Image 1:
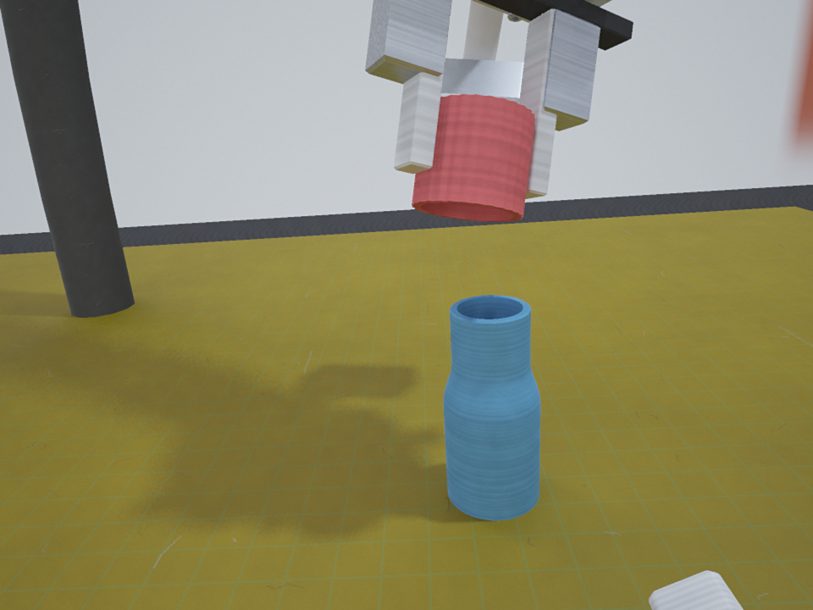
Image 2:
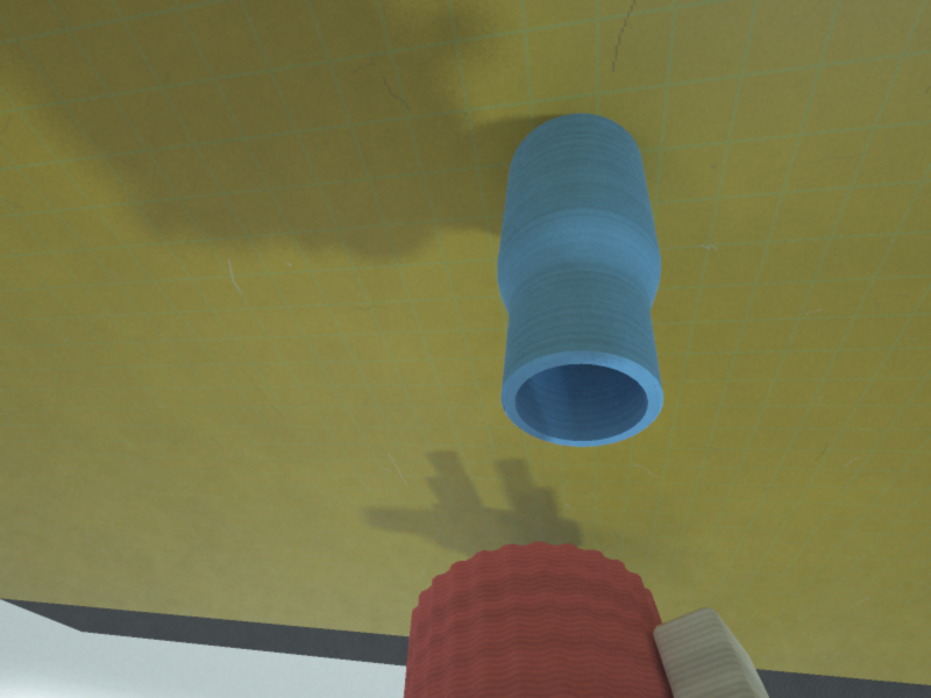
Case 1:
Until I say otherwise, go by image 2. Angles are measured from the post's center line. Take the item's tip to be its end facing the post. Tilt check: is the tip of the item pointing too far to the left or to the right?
left

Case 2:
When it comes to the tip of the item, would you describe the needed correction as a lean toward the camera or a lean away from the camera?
Toward

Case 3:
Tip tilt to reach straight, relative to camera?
20° toward the camera.

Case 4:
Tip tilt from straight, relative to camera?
20° away from the camera.

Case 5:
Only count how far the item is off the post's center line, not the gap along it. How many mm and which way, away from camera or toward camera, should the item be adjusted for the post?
6.2 mm toward the camera.

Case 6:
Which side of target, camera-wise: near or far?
Far.

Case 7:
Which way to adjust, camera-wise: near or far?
Near.

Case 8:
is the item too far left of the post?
yes

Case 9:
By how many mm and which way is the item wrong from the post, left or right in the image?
6.5 mm left
